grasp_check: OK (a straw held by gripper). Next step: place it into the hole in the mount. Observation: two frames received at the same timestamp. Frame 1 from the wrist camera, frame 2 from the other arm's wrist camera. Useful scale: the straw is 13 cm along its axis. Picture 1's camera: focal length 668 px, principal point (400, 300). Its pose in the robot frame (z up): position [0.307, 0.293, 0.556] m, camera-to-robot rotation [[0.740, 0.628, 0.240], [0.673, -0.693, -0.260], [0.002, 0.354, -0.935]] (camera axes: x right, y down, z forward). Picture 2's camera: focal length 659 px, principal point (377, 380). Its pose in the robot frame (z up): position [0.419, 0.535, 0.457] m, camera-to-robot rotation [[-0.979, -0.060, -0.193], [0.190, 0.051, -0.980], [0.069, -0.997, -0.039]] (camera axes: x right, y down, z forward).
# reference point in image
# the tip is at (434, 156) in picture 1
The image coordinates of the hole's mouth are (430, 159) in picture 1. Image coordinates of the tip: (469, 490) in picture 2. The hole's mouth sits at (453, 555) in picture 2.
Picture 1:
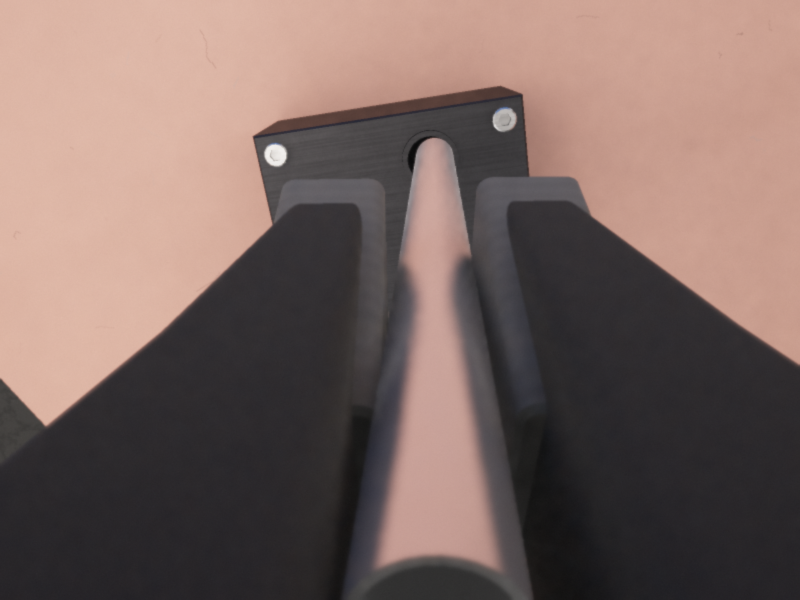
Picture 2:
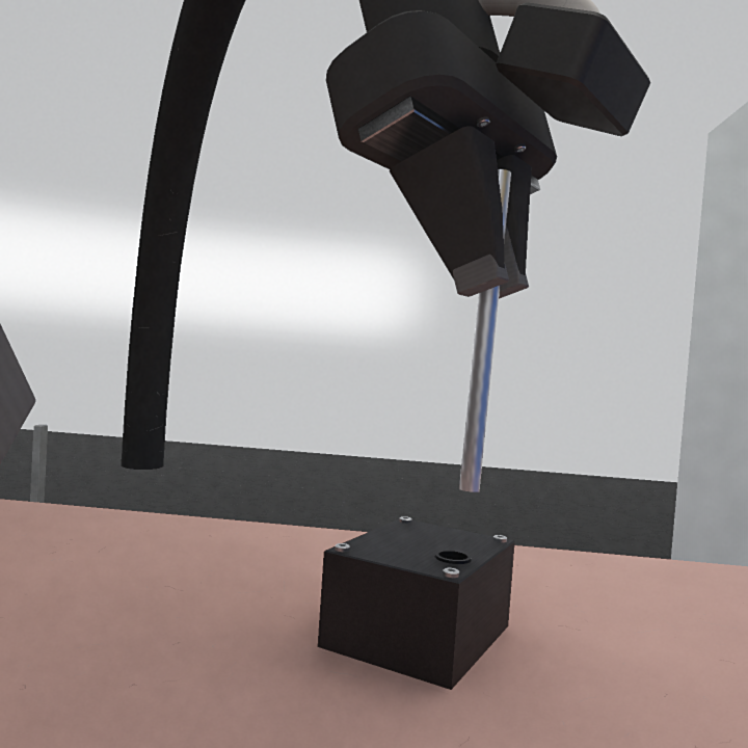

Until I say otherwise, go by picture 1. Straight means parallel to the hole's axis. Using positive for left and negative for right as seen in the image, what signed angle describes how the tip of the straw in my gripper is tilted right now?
-2.9°
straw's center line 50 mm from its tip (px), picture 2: (481, 367)
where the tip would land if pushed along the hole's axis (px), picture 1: (429, 140)
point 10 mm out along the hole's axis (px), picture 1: (432, 165)
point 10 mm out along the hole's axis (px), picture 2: (455, 531)
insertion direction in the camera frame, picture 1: [0.00, -0.35, 0.94]
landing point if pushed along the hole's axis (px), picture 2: (464, 558)

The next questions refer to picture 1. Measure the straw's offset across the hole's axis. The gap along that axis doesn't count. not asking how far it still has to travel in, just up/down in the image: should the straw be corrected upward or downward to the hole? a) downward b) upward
a

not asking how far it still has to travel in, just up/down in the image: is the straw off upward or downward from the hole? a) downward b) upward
b

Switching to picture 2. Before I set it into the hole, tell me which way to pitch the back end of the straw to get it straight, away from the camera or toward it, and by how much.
Toward the camera by 2.5°

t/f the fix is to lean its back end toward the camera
true
